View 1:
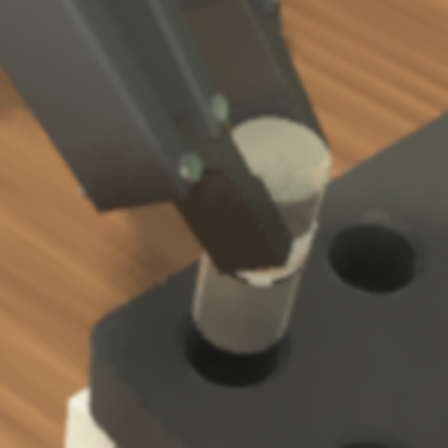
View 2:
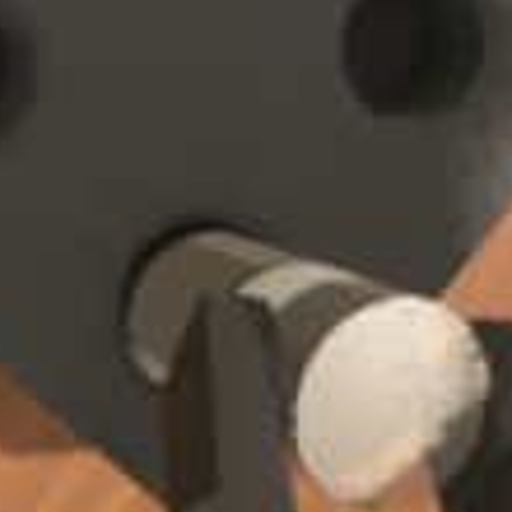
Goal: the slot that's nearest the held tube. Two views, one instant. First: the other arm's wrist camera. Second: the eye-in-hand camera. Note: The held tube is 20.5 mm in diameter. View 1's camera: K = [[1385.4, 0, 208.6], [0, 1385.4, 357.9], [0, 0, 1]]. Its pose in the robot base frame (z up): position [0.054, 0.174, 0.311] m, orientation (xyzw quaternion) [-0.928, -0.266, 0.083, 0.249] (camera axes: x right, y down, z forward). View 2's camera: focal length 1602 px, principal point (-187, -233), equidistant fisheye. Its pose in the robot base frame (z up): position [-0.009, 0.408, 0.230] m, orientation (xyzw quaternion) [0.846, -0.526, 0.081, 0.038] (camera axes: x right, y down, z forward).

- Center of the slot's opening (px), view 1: (233, 343)
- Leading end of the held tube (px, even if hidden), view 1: (239, 315)
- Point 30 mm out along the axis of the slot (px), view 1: (249, 255)
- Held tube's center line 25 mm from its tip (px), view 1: (256, 245)
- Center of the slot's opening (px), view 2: (205, 304)
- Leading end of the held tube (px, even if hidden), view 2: (205, 314)
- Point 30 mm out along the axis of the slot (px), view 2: (288, 357)
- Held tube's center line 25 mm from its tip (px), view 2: (285, 353)
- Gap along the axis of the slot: 7.1 mm
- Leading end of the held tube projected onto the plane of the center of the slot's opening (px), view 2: (188, 302)
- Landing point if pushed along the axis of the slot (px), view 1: (236, 335)
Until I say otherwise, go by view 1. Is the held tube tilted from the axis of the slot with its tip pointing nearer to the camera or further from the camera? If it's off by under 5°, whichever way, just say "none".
none
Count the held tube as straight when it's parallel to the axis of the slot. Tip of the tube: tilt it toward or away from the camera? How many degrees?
Toward, 3°
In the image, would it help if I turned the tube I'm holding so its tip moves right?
Yes
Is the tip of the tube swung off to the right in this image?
No.
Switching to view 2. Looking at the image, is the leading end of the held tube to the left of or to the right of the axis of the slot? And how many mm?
2.3 mm left
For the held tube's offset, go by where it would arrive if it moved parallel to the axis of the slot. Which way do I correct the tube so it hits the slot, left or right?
right
